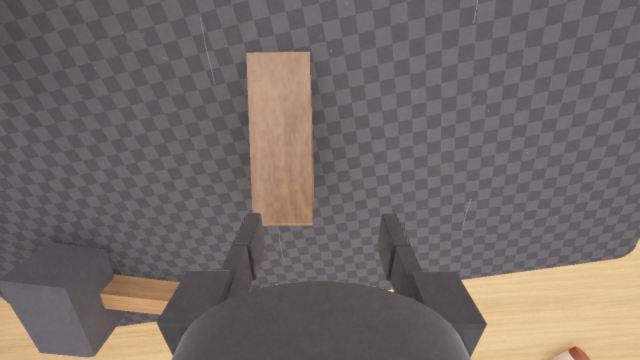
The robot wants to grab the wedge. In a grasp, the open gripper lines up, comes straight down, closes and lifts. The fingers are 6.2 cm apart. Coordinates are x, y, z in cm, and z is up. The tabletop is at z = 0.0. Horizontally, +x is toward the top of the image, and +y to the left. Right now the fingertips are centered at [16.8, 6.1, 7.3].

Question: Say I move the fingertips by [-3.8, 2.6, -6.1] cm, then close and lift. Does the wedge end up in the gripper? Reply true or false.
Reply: false

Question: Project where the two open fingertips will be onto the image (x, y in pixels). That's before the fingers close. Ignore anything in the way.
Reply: [251, 219] and [327, 219]
